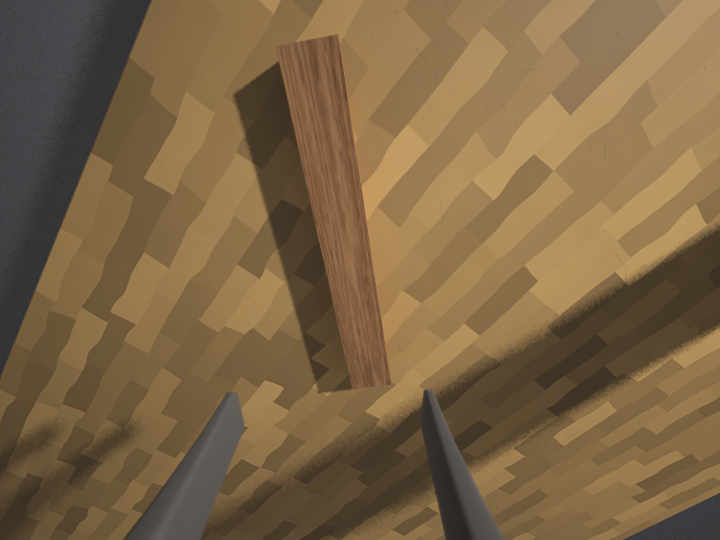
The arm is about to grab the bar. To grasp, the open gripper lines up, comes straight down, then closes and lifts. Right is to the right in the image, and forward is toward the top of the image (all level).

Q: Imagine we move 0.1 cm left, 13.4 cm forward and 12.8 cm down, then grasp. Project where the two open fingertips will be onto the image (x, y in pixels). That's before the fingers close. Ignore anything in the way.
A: (284, 25) and (394, 24)

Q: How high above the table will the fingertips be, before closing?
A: 0.7 cm

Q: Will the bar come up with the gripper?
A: No

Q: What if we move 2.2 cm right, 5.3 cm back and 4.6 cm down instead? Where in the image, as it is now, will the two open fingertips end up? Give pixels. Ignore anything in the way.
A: (328, 409) and (437, 407)
